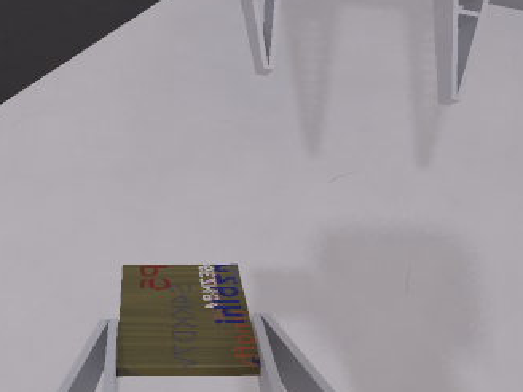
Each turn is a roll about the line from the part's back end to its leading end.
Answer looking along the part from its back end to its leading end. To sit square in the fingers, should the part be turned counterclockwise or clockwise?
counterclockwise

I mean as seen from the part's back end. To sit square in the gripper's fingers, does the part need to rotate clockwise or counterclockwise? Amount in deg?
counterclockwise, 2.0°
